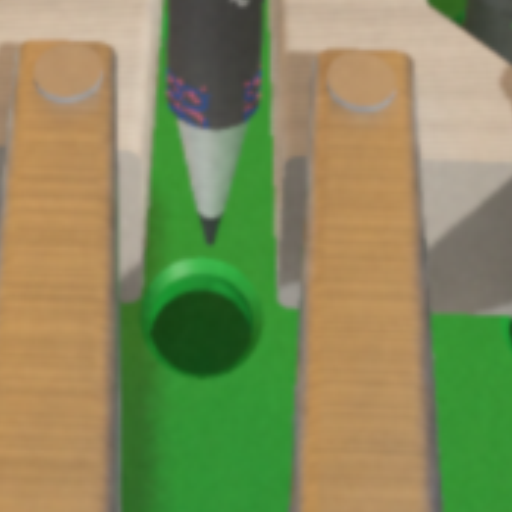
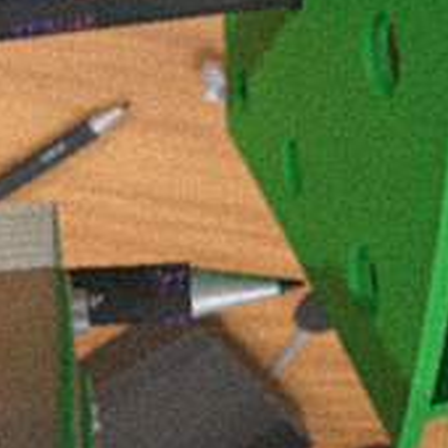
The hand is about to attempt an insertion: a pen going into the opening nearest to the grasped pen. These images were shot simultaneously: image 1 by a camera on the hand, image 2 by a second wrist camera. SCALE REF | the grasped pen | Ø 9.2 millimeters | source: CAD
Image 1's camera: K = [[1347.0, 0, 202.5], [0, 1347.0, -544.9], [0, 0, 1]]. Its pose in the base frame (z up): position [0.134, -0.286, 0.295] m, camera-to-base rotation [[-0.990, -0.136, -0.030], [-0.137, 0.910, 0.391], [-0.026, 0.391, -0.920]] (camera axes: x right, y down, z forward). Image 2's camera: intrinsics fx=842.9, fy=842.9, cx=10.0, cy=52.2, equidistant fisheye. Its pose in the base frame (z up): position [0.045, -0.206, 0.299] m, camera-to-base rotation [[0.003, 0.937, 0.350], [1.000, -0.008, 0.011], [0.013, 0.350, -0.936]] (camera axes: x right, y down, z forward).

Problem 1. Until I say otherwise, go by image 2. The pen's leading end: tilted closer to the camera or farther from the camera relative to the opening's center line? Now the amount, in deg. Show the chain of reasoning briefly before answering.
If it were straight, the pen would be seen about 74° from end-on
It's seen about 81° from end-on
Its tail end leans 81 - 74 = 7° farther from the camera, so its leading end points closer to the camera
Final answer: Closer, 7 degrees
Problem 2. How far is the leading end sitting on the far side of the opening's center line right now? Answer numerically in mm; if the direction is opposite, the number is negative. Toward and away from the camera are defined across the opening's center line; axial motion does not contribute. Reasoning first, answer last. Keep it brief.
Image 2: leading end at [305, 283], opening at [362, 282]
Image 1: leading end at [209, 242], opening at [201, 316]
Let g be the gap along the axis, d the offset away from image 2's camera, and s the offset downward in image 2
s ≈ -1.5 mm
In image 2 it looks 8.7 mm out along the axis: 0.94 g + 0.34 d = 8.7
In image 1 it looks 0.7 mm across the axis (right is positive): -0.63 d - 0.78 s = 0.7
Solving: g = 9.0 mm, d = 0.7 mm
Final answer: 0.7
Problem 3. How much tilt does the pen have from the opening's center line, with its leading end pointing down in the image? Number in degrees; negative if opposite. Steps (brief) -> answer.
Leading end at [305, 283]
30 mm back along its center line: [107, 295]
If it were straight, that would be at [108, 314]
The difference has a component of 18.7 px up in the image
At about 6.63 px/mm, that's 18.7 / 6.63 = 2.8 mm
Its tail end leans asin(2.8 / 30) = 5° that way, so its leading end points down in the image
Final answer: 5
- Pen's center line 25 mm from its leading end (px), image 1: [215, 29]
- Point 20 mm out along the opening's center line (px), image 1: [204, 177]
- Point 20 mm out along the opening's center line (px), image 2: [237, 305]
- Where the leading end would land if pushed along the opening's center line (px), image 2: [359, 273]
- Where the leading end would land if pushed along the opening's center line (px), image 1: [208, 302]
